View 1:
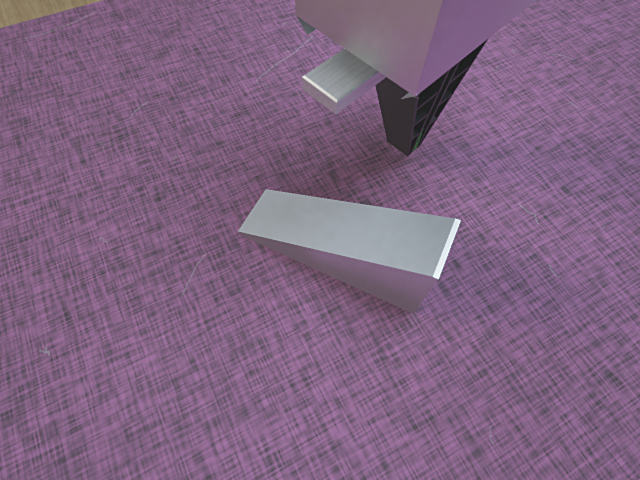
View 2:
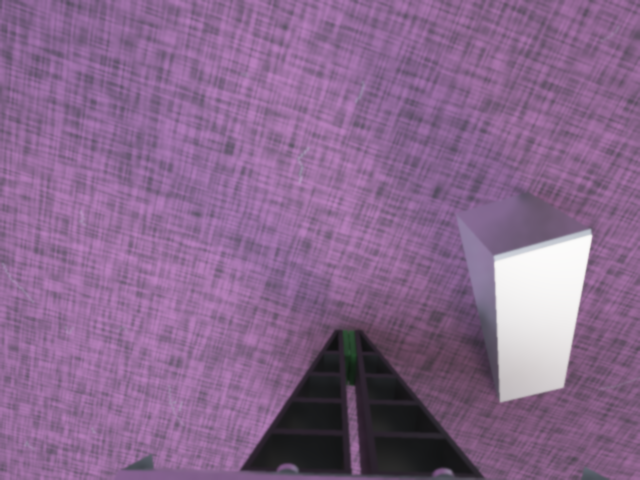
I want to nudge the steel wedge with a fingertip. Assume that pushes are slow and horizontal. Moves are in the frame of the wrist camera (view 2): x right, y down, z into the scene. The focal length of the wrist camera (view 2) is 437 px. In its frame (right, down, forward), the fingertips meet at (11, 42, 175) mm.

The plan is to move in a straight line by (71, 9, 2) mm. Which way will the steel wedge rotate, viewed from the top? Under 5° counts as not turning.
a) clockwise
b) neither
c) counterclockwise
c

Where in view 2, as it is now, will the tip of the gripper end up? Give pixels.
(523, 365)

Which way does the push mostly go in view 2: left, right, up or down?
right

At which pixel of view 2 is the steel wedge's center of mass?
(520, 293)

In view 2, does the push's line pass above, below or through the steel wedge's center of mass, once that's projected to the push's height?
Below it

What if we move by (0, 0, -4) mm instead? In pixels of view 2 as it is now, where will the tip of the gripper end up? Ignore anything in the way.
(348, 346)
